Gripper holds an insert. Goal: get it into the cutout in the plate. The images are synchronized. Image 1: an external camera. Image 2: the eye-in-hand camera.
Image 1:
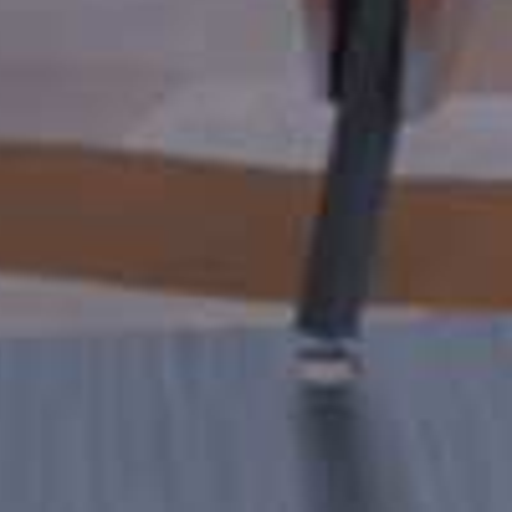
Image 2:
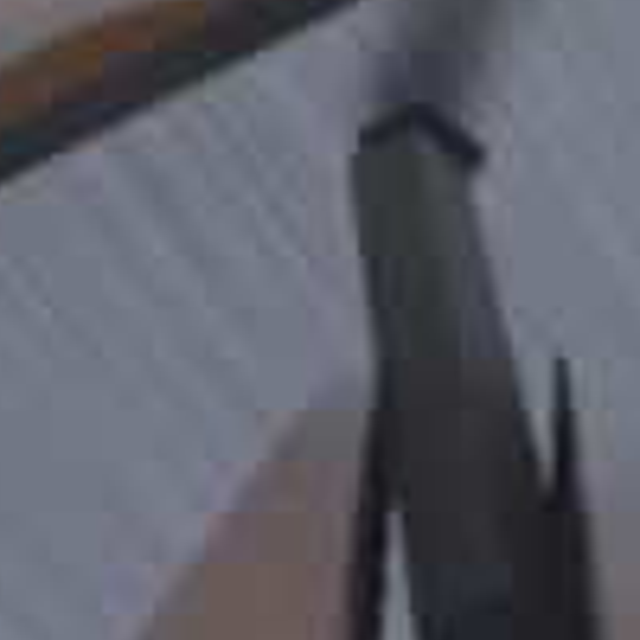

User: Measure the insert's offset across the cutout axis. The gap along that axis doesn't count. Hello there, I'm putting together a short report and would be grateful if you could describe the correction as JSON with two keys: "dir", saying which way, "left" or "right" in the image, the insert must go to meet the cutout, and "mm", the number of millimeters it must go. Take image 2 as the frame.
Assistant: {"dir": "right", "mm": 0.9}
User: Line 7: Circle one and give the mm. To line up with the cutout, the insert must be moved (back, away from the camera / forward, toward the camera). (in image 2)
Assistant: Back, away from the camera, 1.2 mm
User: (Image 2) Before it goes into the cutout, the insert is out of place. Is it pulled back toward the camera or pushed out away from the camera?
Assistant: Pulled back
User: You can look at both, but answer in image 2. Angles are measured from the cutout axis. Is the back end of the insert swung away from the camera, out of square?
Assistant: No
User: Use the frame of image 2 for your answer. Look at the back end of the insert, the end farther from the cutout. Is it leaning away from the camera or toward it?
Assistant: Toward it
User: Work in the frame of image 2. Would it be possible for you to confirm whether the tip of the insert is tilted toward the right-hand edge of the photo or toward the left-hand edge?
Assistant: It is tilted toward the left-hand edge.
